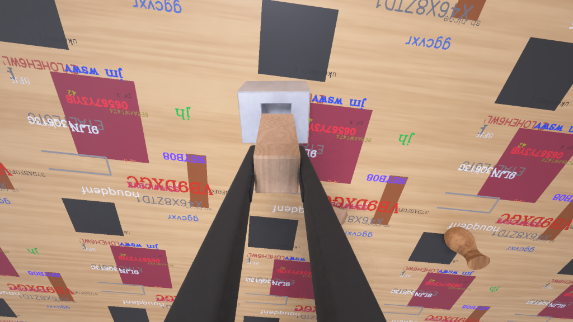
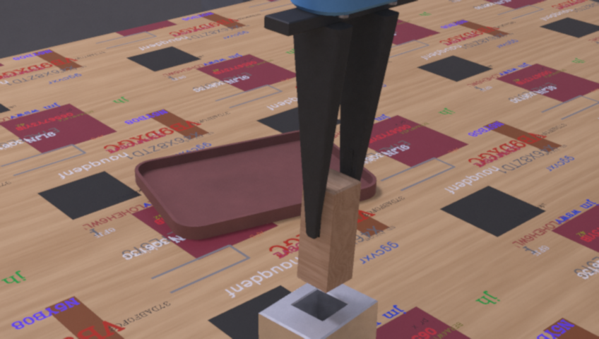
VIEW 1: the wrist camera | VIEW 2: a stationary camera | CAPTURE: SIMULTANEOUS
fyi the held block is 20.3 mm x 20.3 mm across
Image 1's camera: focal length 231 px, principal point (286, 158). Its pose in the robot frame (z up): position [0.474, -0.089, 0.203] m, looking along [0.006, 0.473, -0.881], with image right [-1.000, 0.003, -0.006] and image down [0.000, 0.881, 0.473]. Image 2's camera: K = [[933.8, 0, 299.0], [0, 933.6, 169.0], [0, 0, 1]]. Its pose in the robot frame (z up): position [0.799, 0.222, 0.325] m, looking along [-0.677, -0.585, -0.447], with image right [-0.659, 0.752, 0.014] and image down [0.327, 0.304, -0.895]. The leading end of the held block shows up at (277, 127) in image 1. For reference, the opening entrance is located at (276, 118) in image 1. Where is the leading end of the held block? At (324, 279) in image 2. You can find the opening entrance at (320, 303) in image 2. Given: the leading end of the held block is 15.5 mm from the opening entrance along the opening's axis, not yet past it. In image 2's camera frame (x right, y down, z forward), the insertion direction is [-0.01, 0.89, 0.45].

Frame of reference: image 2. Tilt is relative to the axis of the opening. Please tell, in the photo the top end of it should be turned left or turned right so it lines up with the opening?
left
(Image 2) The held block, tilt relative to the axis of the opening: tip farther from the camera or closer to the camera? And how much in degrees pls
Closer, 1°
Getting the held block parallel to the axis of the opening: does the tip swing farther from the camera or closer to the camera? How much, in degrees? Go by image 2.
Farther, 1°
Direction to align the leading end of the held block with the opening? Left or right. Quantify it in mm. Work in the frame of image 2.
Left, 1.8 mm
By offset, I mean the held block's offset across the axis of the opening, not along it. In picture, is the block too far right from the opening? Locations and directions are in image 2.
Yes
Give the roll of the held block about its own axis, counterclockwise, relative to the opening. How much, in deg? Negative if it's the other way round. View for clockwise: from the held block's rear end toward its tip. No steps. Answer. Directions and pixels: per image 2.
-2
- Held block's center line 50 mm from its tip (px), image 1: (277, 167)
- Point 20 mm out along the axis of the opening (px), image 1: (275, 128)
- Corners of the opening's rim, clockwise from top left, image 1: (261, 103), (291, 103), (291, 131), (262, 131)
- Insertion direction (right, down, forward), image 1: [0.01, -0.47, 0.88]
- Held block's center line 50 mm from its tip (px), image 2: (331, 193)
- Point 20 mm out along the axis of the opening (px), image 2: (321, 271)
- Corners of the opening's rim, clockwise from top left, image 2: (292, 304), (317, 288), (348, 303), (322, 320)
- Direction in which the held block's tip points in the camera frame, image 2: [-0.06, 0.90, 0.44]
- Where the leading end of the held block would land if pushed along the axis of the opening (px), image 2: (323, 304)
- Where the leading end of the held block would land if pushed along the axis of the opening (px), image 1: (278, 120)
